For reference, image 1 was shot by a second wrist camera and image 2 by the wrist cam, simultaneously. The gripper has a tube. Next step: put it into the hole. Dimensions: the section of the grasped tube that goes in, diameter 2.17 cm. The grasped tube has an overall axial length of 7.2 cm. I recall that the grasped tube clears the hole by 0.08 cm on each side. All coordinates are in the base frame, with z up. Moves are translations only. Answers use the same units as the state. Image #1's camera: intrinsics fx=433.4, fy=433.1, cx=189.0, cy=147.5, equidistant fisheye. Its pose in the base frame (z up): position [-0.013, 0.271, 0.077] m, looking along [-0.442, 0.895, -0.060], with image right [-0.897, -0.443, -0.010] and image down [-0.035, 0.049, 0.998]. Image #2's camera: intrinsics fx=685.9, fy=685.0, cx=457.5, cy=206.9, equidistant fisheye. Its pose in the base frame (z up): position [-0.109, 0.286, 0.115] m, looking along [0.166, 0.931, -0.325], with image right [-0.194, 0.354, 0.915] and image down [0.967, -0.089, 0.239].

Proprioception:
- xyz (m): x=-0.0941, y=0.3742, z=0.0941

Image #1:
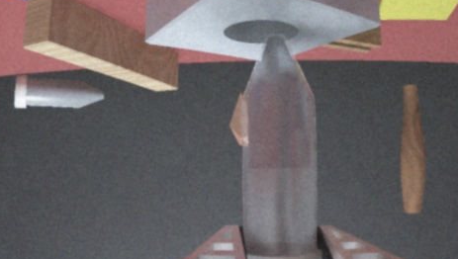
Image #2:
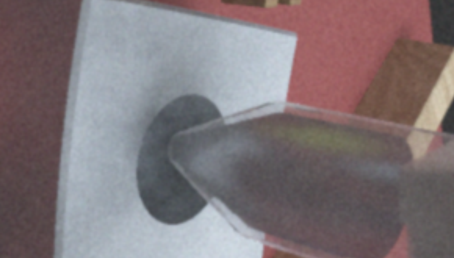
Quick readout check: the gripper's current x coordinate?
-0.0941 m

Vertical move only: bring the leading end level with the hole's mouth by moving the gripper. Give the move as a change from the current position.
x=0.0000, y=0.0000, z=-0.0017

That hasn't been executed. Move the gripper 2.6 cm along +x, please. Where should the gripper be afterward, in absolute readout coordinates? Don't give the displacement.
x=-0.0681, y=0.3742, z=0.0941
